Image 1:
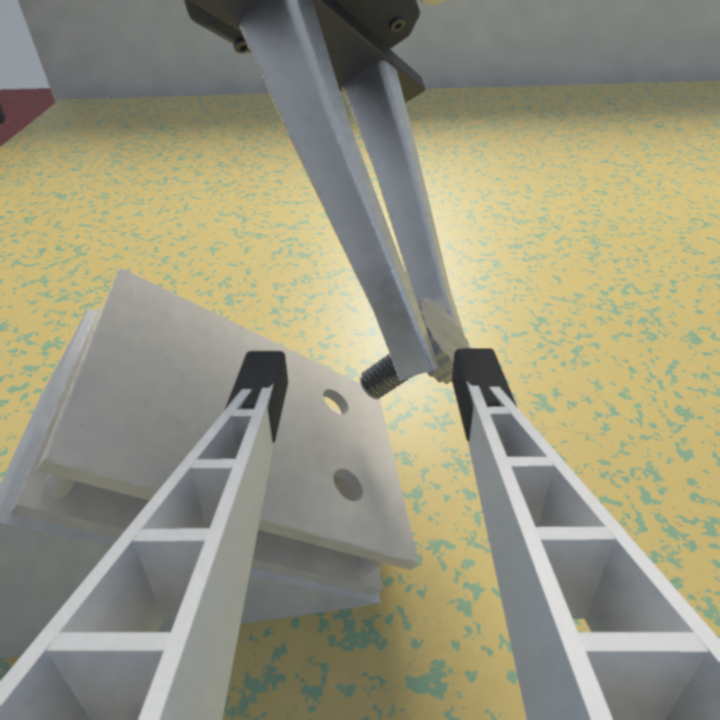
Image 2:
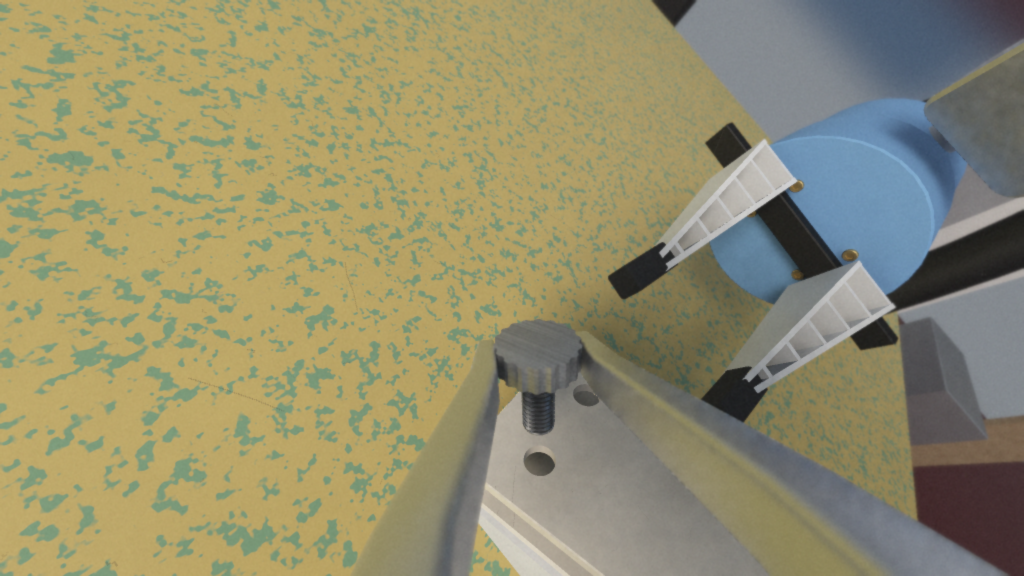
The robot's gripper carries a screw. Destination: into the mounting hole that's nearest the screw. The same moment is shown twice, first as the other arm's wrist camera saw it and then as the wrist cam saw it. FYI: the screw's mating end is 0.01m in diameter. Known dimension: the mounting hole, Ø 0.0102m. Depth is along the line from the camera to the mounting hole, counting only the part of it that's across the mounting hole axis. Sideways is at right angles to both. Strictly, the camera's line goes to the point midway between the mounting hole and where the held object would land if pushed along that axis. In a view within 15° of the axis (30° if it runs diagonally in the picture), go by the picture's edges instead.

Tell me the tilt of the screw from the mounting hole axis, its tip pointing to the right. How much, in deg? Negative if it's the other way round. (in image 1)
-9
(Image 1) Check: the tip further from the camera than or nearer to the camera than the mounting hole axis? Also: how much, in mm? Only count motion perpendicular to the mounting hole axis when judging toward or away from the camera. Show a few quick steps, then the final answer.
Image 1: tip at (369, 386), mounting hole at (336, 401)
Image 2: tip at (538, 423), mounting hole at (539, 460)
Let g be the gap along the axis, d the offset away from image 1's camera, and s the offset to the right in image 1
s ≈ 4.0 mm
In image 1 it looks 10.6 mm out along the axis: 0.85 g + 0.53 d - 0.01 s = 10.6
In image 2 it looks -0.7 mm across the axis (right is positive): -0.93 d - 0.38 s = -0.7
Solving: g = 13.1 mm, d = -0.9 mm
Answer: Nearer, 0.9 mm
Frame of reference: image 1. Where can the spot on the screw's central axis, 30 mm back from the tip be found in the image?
(448, 333)
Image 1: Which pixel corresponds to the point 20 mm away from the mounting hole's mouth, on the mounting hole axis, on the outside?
(375, 361)
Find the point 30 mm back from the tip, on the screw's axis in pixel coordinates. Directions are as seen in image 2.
(537, 341)
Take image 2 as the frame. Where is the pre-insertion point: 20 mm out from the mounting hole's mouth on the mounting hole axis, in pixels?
(540, 421)
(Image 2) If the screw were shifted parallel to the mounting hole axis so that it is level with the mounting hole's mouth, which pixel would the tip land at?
(537, 448)
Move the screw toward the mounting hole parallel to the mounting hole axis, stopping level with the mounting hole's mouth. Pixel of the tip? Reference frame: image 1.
(344, 411)
